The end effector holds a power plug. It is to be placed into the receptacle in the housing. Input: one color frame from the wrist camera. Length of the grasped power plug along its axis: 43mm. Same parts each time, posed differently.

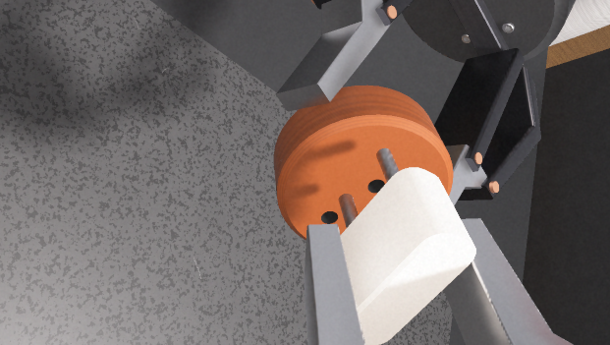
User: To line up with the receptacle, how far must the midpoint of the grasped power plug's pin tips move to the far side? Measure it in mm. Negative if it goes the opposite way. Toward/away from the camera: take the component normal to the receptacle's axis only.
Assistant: 16.1
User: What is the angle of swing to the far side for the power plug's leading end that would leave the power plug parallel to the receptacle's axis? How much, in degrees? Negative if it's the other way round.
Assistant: 2
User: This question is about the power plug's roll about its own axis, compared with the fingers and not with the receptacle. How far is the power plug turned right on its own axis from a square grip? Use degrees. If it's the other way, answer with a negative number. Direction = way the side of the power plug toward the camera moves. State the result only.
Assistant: 31
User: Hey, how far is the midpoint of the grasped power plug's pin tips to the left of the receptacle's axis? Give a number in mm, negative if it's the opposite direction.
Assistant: -5.5
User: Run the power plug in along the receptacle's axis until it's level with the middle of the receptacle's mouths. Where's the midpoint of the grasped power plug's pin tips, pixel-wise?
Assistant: (358, 159)
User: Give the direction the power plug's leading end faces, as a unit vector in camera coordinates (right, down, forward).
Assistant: [-0.09, -0.54, 0.84]

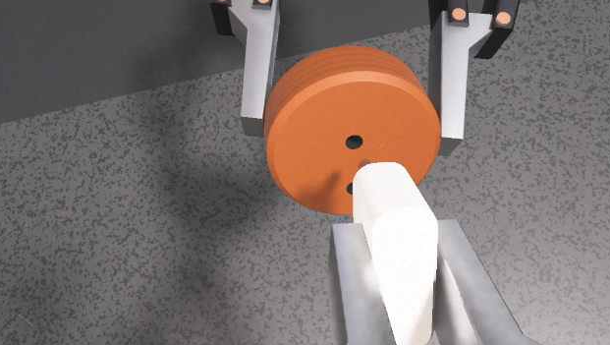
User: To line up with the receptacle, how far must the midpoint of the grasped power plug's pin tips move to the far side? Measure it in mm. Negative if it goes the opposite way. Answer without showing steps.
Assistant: 2.3
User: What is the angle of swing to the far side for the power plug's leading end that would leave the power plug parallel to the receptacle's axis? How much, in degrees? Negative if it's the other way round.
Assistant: -11
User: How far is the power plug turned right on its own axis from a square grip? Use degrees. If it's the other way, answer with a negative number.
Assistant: -4
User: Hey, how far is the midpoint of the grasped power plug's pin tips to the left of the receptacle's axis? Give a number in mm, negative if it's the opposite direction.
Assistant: -0.7
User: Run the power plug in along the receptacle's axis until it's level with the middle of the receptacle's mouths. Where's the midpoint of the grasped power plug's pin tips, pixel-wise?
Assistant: (354, 160)
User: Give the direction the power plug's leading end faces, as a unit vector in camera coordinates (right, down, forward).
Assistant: [-0.05, -0.34, 0.94]

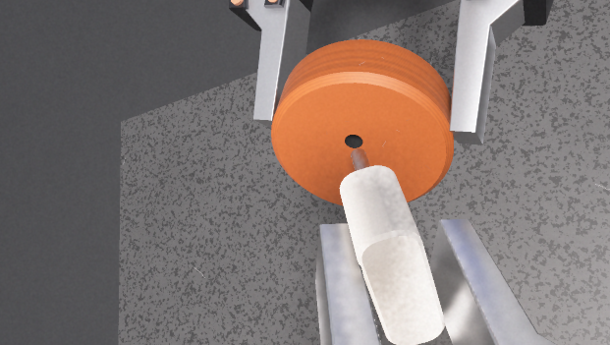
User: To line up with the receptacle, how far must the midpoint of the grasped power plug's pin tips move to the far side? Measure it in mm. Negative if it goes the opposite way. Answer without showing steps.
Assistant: 5.6
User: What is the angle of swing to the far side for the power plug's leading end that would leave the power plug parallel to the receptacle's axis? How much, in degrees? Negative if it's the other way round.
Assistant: -7
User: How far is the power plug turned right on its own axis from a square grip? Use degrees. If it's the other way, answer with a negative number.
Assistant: -19
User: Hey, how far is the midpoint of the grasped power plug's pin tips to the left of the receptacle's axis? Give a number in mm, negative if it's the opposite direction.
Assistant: -1.6
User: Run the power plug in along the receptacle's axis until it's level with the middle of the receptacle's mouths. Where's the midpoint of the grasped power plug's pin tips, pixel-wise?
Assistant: (369, 151)
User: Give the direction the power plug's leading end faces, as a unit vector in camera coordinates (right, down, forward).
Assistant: [-0.06, -0.52, 0.85]
